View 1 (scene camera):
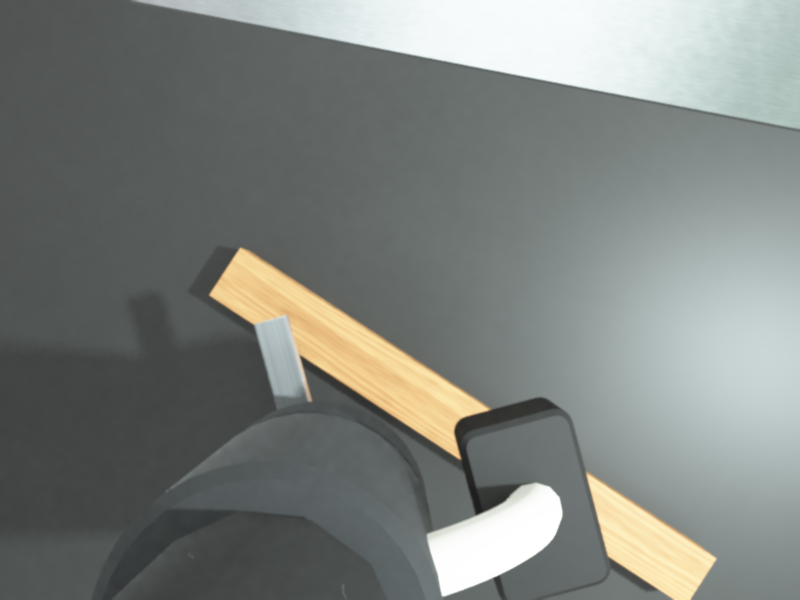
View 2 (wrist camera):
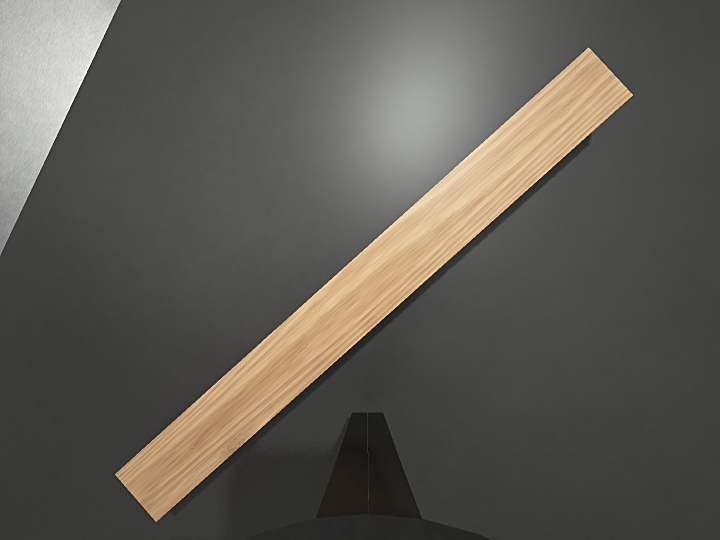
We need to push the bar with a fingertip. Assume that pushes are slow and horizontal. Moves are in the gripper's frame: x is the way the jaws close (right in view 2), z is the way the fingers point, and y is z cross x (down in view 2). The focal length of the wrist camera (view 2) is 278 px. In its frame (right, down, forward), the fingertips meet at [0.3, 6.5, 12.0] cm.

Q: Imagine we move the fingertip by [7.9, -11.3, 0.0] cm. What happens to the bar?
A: It slides along with almost no turn.
